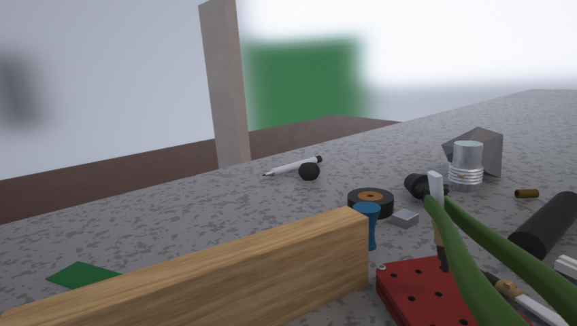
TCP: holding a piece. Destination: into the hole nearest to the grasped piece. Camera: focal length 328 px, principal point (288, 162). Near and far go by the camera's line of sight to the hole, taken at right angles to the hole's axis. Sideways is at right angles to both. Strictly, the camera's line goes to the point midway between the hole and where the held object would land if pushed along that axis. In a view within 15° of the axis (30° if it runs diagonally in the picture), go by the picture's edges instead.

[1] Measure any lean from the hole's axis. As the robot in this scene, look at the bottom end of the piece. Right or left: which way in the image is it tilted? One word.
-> right
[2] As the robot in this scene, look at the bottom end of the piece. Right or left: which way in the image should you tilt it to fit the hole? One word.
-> left
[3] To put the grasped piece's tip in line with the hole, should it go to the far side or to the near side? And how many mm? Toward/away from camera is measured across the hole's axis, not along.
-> 1.4 mm to the near side
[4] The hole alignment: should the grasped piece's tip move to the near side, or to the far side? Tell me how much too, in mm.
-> 1.4 mm to the near side
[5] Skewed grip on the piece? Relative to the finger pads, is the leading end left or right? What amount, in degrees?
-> 14.3 degrees right
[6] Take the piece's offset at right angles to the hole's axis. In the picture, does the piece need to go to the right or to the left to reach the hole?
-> It needs to go to the left.
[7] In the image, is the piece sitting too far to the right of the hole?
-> Yes
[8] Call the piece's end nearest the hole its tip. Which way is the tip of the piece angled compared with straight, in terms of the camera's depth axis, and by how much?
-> Away from the camera, 5.6°
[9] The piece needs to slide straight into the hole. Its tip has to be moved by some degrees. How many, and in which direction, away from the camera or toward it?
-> 5.6 degrees, toward the camera.
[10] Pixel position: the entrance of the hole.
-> (438, 294)
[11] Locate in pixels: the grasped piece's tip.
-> (445, 270)
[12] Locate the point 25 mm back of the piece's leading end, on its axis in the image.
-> (441, 233)
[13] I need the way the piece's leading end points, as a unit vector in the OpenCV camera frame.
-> [0.24, 0.92, 0.30]
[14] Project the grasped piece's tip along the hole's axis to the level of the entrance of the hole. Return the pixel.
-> (443, 293)
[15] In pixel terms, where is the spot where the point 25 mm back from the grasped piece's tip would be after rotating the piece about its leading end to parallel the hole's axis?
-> (448, 232)
